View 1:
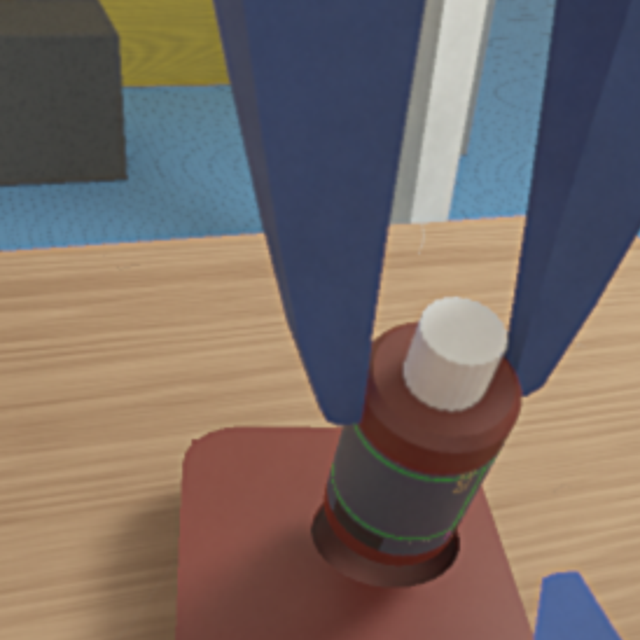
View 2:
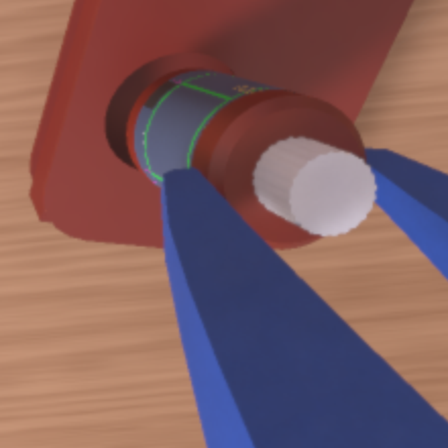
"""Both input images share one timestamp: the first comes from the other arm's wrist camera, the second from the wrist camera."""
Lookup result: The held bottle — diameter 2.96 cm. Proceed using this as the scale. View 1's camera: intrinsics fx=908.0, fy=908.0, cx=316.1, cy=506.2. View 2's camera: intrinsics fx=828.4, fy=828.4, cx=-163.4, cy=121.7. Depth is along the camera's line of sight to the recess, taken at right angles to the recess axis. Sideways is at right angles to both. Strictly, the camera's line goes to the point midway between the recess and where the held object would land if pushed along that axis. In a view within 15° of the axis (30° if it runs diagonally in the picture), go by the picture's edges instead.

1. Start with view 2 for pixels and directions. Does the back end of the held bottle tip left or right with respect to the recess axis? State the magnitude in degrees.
12 degrees right
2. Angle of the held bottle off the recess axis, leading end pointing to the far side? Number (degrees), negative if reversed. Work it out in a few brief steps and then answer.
Leading end at [185, 128]
50 mm back along its center line: [306, 182]
If it were straight, that would be at [291, 259]
The difference has a component of 48.0 px to the near side
At about 4.22 px/mm, that's 48.0 / 4.22 = 11.4 mm
Its back end leans asin(11.4 / 50) = 13° that way, so its leading end points to the far side
Answer: 13
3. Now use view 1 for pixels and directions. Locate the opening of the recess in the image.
[385, 533]
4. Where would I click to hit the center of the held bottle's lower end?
[389, 509]
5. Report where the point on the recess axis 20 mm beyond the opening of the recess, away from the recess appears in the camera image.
[398, 463]
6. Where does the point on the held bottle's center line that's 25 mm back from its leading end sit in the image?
[416, 444]
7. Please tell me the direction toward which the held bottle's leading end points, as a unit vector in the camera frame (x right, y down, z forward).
[-0.14, 0.51, 0.85]
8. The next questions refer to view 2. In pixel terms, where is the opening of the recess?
[173, 115]
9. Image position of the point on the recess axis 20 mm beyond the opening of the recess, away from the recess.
[206, 157]
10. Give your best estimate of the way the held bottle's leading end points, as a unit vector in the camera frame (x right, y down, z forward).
[-0.02, -0.18, 0.98]
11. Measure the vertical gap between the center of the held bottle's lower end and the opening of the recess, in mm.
7.2
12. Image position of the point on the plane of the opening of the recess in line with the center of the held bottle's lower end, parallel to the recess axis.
[174, 114]
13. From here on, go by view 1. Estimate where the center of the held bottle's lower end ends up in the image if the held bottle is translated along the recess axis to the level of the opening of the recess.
[385, 533]
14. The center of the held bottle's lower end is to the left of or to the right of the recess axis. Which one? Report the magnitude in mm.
0.1 mm left
